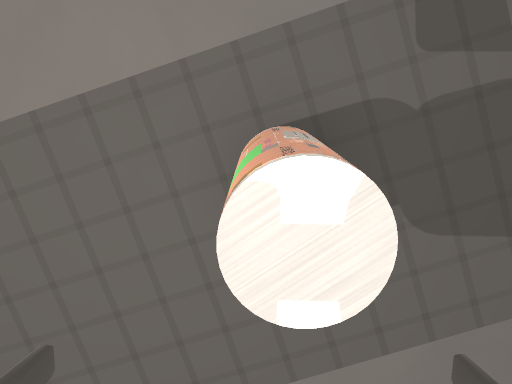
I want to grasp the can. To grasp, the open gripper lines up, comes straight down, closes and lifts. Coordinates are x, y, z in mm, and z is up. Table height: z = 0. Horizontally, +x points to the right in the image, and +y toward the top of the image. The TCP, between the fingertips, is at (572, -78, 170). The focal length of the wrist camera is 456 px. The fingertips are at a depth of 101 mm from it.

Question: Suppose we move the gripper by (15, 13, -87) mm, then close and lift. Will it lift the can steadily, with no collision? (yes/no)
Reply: yes

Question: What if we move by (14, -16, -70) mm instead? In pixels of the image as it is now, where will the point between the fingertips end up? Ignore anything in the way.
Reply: (293, 296)

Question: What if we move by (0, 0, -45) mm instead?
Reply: (254, 281)
